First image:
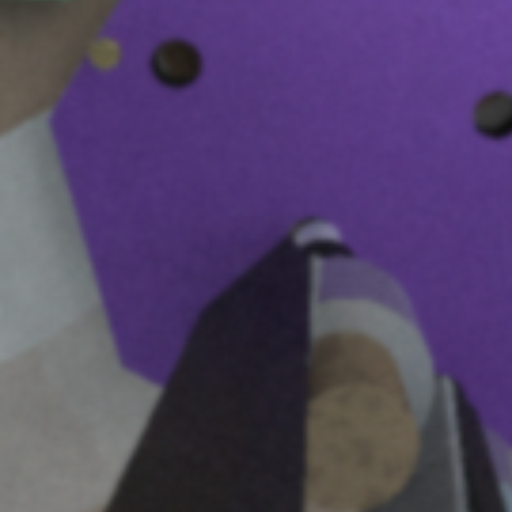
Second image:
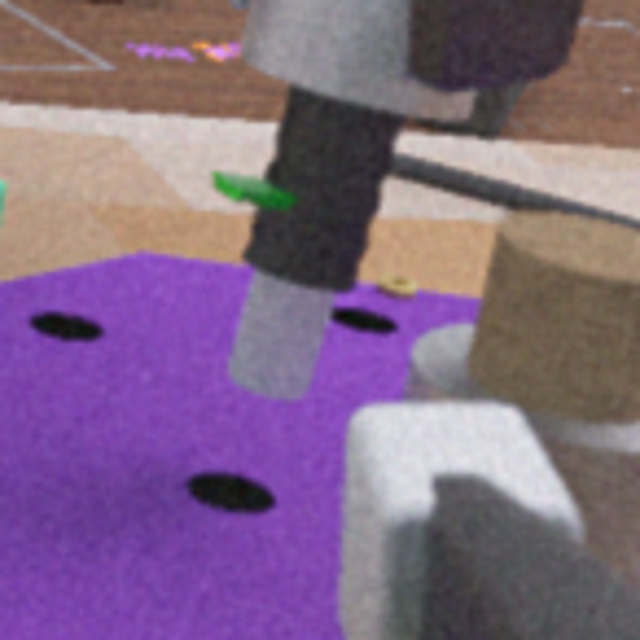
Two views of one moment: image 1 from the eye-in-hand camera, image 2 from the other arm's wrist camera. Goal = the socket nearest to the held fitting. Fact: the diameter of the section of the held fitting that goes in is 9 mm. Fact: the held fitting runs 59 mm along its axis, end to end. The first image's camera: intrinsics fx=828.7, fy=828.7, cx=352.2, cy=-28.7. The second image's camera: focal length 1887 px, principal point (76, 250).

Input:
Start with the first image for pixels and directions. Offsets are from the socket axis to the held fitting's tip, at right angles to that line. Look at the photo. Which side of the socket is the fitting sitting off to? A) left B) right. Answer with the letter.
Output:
B
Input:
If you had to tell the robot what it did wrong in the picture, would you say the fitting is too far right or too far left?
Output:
I'd say it's too far right.
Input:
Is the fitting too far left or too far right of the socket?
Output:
right
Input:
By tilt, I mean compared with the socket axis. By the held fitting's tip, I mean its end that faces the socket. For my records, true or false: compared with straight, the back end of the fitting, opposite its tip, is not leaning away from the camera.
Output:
True
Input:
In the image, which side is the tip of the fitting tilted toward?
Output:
Left
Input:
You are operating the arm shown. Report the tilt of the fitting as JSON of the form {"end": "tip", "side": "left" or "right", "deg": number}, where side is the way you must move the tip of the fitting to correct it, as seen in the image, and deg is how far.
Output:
{"end": "tip", "side": "right", "deg": 4.2}
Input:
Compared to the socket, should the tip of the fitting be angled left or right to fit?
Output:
Right.
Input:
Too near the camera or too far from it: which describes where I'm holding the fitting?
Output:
Too near the camera.
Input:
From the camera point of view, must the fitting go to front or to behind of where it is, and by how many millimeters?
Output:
To behind, 5.1 mm
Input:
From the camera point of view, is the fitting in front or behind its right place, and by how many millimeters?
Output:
In front, 5.1 mm
